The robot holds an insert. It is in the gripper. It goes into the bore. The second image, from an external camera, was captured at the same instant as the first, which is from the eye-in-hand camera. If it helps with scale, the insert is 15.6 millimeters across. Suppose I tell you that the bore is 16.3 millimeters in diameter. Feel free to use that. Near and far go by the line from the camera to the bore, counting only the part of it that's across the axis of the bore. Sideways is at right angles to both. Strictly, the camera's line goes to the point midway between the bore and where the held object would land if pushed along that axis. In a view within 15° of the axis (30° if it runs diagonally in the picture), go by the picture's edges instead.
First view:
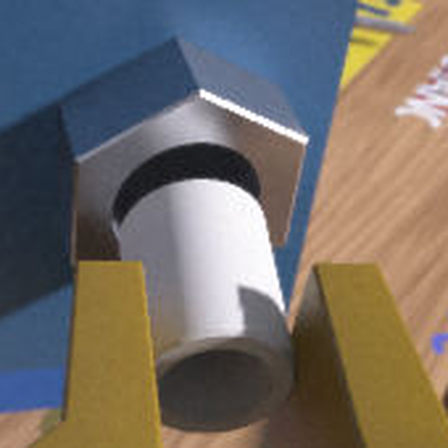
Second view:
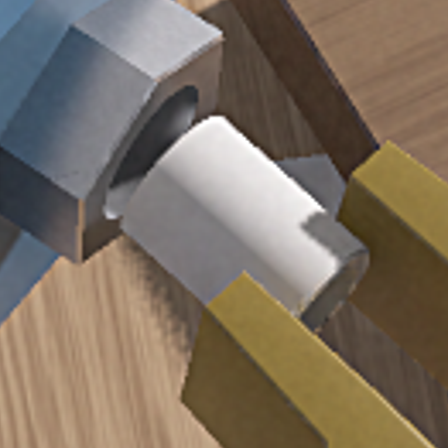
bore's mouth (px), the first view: [185, 206]
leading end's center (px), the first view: [191, 235]
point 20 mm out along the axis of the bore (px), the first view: [234, 332]
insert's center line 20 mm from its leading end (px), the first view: [213, 376]
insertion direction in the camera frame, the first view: [-0.11, -0.71, 0.70]
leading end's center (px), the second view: [172, 174]
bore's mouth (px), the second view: [151, 152]
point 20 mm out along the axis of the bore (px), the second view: [307, 255]
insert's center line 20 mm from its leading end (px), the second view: [311, 299]
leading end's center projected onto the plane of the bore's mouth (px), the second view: [151, 160]
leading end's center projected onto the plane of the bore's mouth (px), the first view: [185, 219]
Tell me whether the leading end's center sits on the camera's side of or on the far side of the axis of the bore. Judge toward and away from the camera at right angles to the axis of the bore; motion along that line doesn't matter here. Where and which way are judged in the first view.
far side
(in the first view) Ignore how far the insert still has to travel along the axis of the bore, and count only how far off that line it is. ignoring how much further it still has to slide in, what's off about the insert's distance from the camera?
it's too far
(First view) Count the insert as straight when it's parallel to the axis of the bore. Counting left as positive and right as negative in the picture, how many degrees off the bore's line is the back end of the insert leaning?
8.0°
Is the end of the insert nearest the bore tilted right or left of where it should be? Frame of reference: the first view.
right
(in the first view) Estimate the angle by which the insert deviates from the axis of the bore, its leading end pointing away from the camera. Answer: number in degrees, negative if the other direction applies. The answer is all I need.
-0.7
